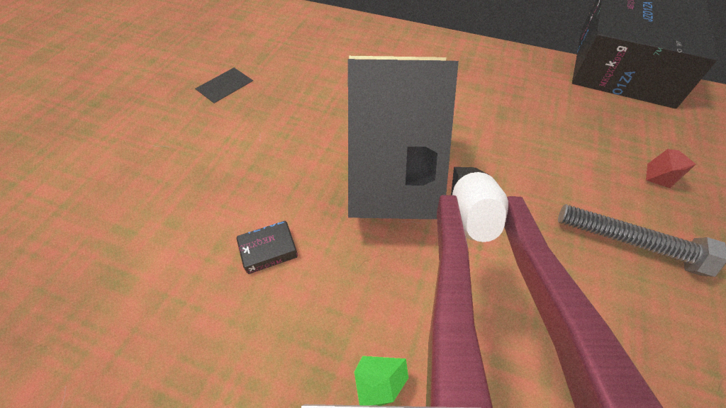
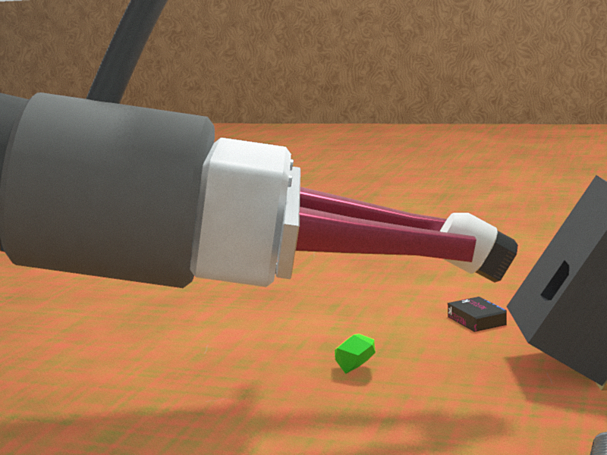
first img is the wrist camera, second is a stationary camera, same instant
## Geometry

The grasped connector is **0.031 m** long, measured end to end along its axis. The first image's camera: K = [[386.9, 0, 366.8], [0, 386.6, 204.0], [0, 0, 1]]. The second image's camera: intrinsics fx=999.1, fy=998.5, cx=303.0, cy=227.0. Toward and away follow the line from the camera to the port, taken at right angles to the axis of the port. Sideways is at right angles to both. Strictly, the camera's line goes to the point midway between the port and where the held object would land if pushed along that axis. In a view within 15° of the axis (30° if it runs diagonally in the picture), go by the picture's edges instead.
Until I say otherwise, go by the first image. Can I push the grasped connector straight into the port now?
No. Tilt the grasped connector's rear end 3 degrees right, pivoting on its leading end. Shift the grasped connector 13.0 mm left and 10.5 mm towards the camera. Then slide it straight in.
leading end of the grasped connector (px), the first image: (468, 189)
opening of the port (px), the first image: (421, 166)
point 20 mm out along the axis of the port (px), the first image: (426, 178)
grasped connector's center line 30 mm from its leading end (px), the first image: (485, 219)
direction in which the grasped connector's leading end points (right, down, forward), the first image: [0.05, -0.39, 0.92]
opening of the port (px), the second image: (556, 282)
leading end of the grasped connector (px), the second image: (506, 263)
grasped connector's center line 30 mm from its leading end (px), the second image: (446, 231)
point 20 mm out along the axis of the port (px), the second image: (519, 260)
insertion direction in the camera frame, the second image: [0.86, 0.49, 0.13]
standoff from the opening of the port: 30.2 mm
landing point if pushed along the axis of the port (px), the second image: (563, 296)
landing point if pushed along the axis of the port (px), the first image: (454, 170)
